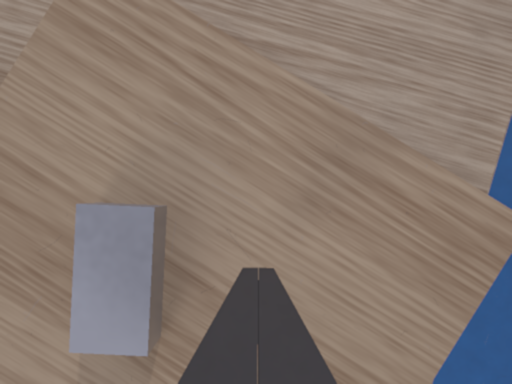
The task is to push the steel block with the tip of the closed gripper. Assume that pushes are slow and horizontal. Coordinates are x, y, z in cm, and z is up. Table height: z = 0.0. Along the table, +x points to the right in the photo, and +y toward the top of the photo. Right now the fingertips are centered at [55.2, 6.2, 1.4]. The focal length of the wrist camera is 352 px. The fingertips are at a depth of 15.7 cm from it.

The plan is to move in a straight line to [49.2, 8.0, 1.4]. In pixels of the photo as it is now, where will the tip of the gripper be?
[125, 233]

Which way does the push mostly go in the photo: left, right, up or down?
left

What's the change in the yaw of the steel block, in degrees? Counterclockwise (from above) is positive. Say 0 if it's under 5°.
34
